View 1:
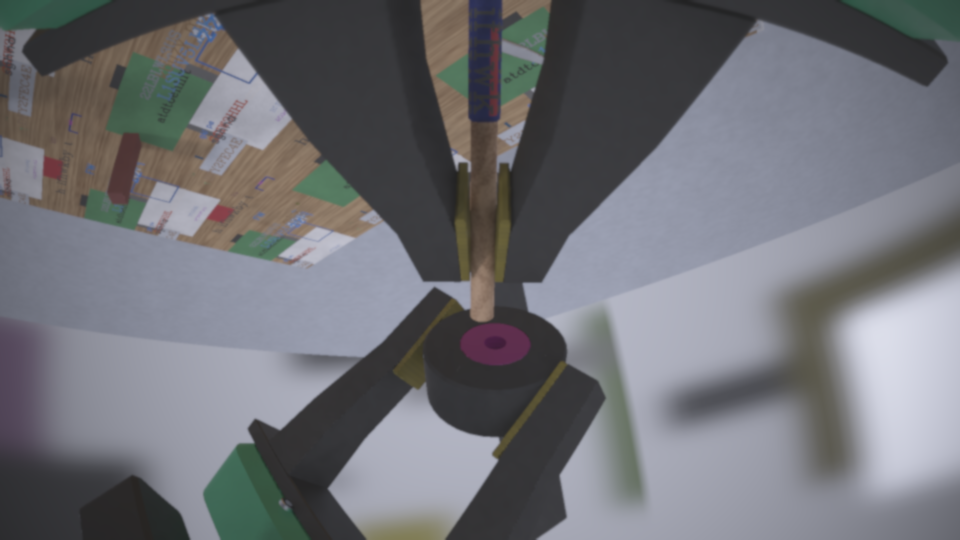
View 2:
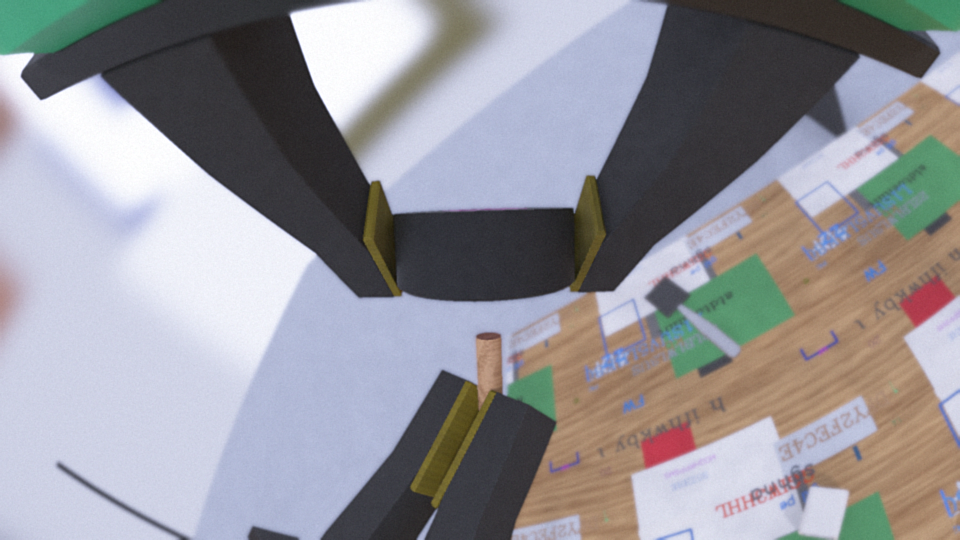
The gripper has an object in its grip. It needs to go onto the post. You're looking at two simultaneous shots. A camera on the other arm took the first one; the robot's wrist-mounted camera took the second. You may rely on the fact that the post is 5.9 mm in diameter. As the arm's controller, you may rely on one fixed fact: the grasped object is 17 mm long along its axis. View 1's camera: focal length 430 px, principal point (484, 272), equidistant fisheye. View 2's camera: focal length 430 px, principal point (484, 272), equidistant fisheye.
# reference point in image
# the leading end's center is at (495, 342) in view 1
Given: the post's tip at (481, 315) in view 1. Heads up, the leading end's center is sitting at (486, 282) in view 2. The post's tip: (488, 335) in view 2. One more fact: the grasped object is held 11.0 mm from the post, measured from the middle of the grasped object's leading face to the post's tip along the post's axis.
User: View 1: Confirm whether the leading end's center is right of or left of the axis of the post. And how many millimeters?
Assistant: 3.7 mm right
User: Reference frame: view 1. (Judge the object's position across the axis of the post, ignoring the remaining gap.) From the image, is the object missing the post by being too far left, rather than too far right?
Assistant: No
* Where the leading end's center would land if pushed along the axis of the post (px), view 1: (496, 308)
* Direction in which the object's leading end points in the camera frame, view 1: [0.00, -0.89, -0.46]
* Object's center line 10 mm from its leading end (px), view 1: (494, 370)
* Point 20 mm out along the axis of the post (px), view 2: (485, 246)
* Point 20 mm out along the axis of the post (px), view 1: (481, 375)
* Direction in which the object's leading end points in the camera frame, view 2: [0.03, 0.99, 0.16]
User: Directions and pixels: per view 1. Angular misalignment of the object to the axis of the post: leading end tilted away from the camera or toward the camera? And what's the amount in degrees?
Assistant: 1° toward
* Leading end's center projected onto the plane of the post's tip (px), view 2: (487, 329)
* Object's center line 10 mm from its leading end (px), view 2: (484, 239)
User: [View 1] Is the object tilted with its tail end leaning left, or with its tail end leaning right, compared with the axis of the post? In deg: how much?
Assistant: 0°
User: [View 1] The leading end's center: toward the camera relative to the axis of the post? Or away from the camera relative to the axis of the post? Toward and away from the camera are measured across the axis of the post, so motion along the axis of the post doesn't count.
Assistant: Away
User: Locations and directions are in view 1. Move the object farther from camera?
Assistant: No
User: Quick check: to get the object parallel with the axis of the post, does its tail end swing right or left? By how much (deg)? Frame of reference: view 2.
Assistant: 0°
